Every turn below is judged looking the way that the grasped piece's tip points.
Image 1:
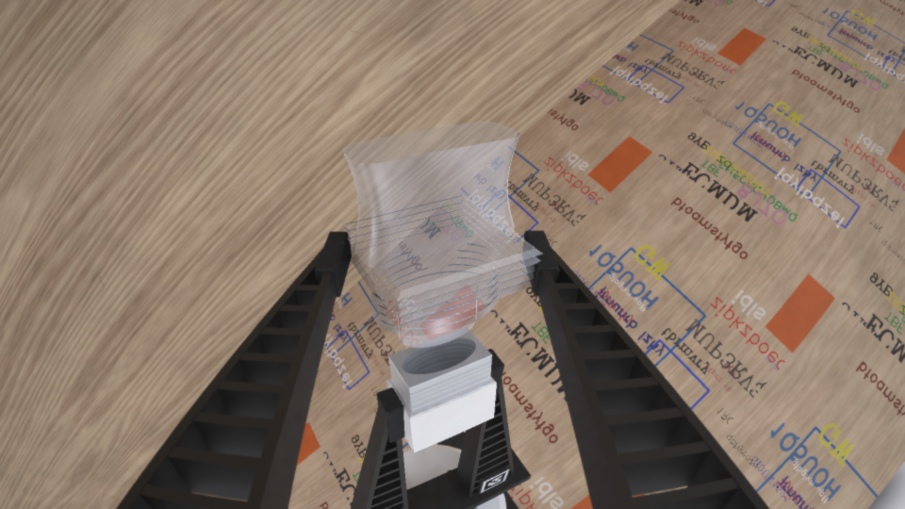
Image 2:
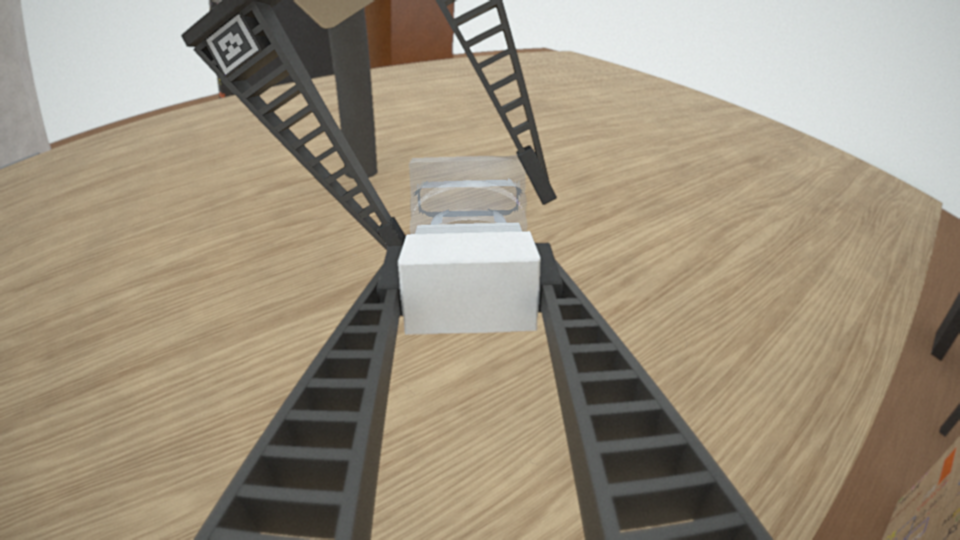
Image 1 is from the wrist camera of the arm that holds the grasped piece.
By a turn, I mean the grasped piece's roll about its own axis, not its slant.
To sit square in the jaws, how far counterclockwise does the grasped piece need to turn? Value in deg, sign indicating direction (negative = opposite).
-27
